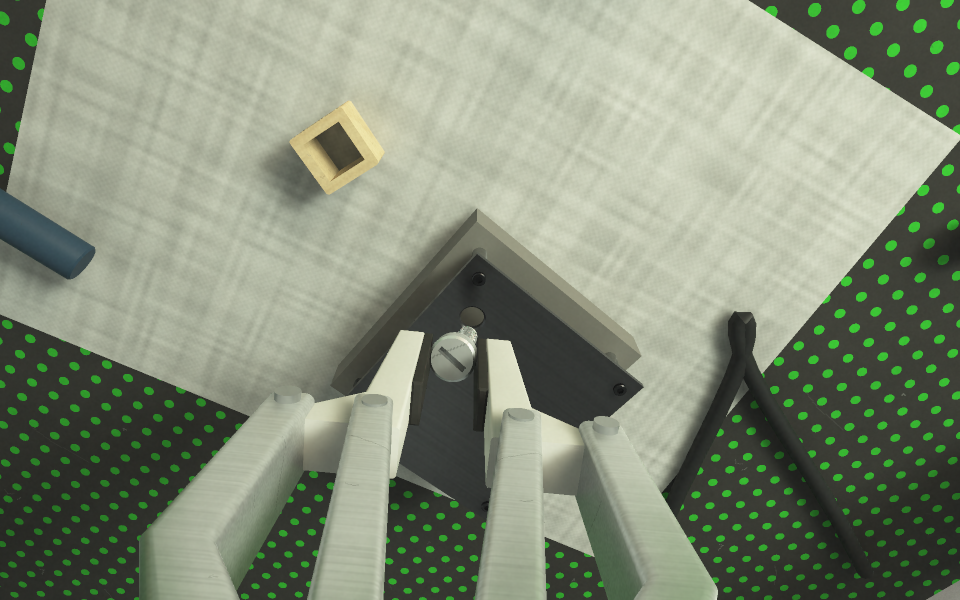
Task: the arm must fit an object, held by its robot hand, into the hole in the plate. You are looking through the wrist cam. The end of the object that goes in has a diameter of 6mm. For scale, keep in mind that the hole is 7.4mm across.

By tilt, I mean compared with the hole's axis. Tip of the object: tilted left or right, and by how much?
Right by 6°

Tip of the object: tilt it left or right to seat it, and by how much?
Left by 6°

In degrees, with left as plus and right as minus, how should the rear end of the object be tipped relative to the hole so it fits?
-6°

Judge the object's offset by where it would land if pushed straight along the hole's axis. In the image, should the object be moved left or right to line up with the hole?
Right

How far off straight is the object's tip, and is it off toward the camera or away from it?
19°, away from the camera

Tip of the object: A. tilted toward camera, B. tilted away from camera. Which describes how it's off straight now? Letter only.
B

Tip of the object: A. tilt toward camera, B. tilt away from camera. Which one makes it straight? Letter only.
A
